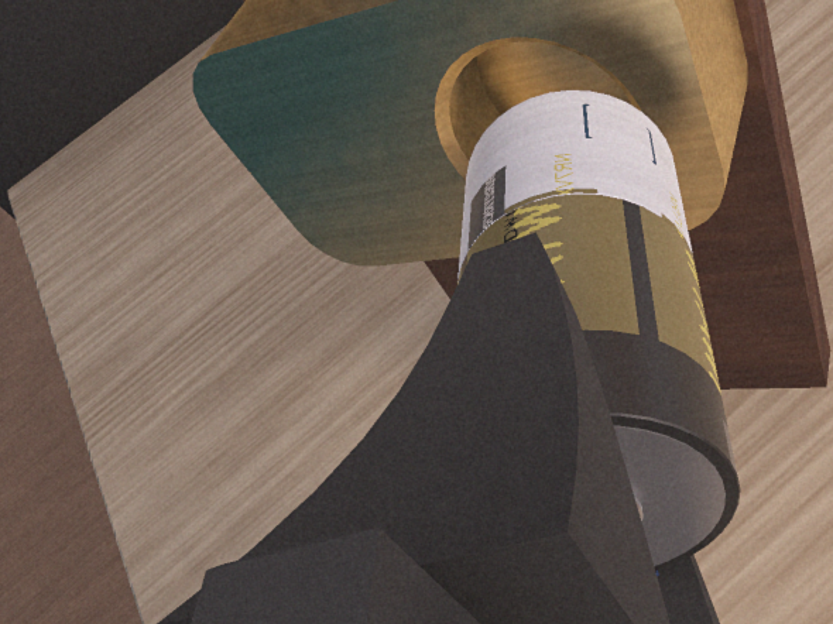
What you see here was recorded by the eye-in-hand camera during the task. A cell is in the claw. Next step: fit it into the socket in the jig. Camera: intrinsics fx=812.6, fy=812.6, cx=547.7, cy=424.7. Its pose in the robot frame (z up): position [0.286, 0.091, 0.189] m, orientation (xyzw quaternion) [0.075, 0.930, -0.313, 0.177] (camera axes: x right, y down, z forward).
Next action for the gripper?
Tilt the cell's back end 12.6° left and 12.9° away from the camera, pivoting on its tip. Shift the cell 7 mm left and 6 mm away from the camera. Then push it straight in.
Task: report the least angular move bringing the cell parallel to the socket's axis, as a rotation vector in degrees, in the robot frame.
[-2, 1, -18]
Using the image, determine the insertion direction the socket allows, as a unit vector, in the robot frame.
[-0.30, -0.95, 0.00]
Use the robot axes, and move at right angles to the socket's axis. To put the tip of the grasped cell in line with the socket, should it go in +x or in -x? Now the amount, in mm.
+x, 9 mm
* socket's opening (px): (541,141)
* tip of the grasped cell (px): (570,188)
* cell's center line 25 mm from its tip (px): (576,293)
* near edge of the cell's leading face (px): (602,92)
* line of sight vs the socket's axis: 42.4°
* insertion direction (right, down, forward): [0.25, -0.83, 0.49]
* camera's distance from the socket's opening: 14.8 cm
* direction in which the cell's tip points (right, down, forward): [-0.02, -0.77, 0.64]
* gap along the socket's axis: 14 mm
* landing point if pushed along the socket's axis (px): (590,131)
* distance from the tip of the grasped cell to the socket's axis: 9 mm
